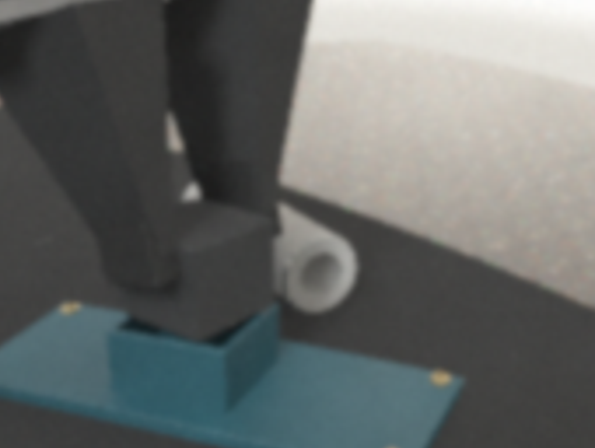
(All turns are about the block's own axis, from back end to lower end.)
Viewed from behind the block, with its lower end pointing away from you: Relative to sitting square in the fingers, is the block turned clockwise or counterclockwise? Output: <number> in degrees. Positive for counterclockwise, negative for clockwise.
0.0
